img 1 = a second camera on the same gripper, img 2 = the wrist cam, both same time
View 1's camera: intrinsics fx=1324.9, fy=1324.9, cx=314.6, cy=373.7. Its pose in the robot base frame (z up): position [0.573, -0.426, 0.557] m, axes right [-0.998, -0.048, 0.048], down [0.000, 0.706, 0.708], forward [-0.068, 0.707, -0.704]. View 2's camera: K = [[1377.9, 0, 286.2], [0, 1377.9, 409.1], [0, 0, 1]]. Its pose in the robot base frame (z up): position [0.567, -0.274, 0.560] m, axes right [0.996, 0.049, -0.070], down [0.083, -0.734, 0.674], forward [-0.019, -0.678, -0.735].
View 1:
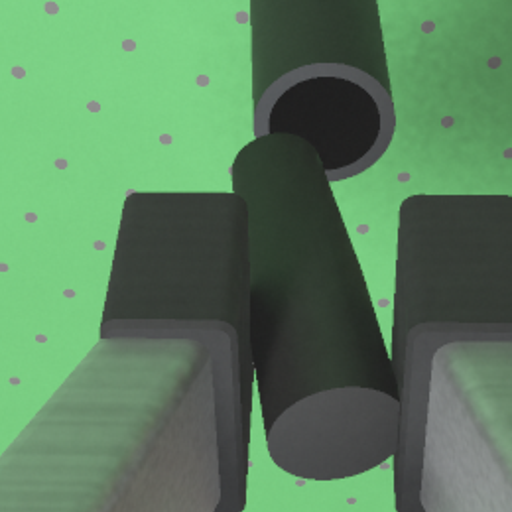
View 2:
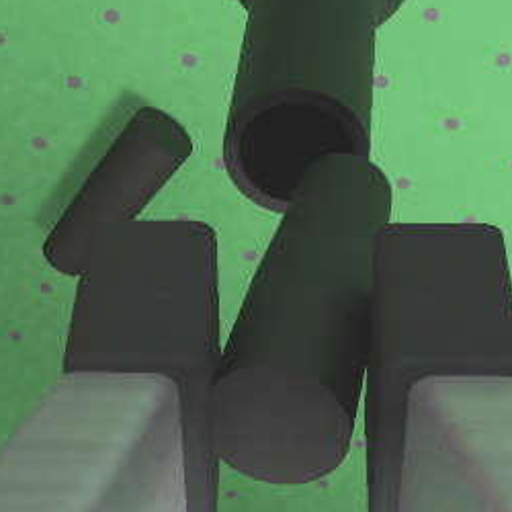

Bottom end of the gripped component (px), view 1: (275, 169)
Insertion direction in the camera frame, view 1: [-0.05, -0.71, 0.70]
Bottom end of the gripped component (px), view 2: (345, 194)
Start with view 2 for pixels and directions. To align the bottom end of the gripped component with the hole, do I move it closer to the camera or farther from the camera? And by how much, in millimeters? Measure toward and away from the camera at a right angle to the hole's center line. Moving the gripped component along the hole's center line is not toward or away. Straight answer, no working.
0.5 mm farther
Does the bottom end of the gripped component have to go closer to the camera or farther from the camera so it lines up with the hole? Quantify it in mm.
0.5 mm farther
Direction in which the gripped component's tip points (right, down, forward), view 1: [-0.17, -0.73, 0.66]
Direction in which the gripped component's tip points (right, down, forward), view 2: [0.19, -0.63, 0.75]
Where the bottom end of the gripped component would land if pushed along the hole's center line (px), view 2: (348, 154)
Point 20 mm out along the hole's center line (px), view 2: (281, 275)
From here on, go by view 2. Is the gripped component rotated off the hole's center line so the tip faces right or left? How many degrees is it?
7 deg right
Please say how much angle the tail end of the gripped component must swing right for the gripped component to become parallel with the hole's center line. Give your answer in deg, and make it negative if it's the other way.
+7
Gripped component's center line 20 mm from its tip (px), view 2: (308, 316)
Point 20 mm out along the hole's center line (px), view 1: (336, 249)
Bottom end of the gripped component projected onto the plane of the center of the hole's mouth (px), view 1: (274, 127)
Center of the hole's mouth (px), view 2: (296, 154)
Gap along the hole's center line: 7.1 mm
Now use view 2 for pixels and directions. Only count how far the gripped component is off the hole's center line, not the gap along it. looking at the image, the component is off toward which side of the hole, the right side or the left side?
the right side
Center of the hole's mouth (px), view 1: (324, 124)
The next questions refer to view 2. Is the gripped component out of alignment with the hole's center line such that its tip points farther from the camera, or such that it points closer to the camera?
Farther
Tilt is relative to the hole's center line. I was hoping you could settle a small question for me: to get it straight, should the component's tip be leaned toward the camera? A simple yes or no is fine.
Yes
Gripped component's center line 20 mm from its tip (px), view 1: (308, 310)
